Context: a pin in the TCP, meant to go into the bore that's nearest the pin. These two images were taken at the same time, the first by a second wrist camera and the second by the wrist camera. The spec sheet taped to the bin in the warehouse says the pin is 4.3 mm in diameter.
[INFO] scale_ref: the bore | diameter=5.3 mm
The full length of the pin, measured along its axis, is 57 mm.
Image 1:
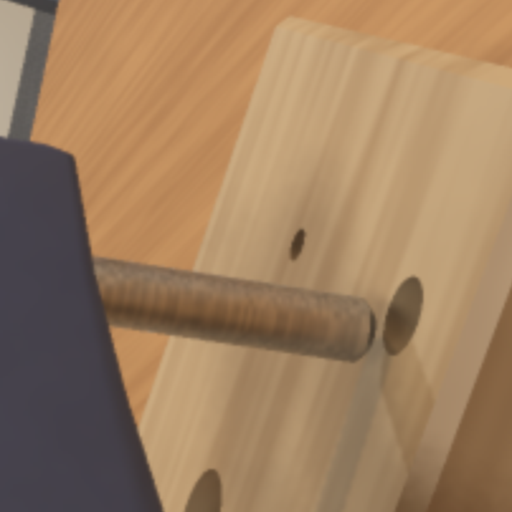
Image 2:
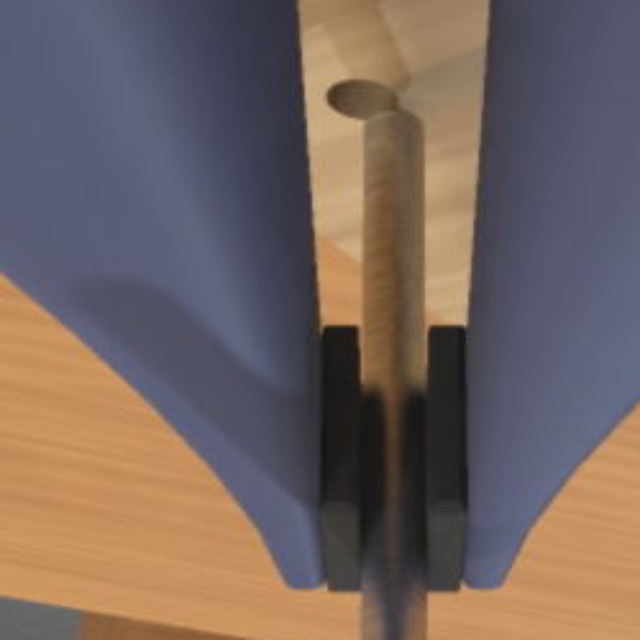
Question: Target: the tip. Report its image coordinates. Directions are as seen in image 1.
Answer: (366, 331)

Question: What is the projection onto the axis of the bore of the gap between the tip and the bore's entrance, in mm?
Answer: 1.3

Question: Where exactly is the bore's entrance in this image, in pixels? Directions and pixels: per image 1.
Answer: (402, 315)

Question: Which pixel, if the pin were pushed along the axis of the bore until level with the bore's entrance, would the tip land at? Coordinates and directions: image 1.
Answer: (385, 337)

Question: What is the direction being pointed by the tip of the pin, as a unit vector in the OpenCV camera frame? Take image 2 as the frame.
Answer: [0.00, -0.94, 0.33]

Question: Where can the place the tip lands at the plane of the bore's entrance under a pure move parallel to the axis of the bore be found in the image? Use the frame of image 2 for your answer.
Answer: (395, 103)

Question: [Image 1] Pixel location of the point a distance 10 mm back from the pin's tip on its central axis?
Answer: (217, 308)

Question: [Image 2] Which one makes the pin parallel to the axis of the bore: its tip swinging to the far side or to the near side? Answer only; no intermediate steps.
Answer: near side

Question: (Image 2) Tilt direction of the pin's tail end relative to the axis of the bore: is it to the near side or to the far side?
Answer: near side

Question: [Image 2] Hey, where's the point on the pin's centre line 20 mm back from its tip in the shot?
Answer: (393, 376)

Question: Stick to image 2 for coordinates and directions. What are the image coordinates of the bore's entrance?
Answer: (362, 100)

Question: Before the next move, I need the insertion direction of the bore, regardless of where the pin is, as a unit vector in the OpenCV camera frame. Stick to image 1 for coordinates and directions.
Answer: [0.95, 0.27, 0.14]

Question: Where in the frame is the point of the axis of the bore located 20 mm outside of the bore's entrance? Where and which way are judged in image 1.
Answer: (105, 228)

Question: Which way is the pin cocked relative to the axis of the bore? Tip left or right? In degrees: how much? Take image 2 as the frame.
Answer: 5 degrees left

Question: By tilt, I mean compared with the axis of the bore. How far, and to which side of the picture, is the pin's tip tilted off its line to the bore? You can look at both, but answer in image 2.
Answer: 5° to the left

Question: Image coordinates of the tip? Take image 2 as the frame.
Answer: (393, 120)

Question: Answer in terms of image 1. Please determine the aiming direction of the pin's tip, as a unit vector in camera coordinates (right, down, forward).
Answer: [0.98, 0.15, 0.14]

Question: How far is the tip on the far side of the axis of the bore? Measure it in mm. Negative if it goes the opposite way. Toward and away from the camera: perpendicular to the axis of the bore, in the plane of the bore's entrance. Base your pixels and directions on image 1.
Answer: 1.6
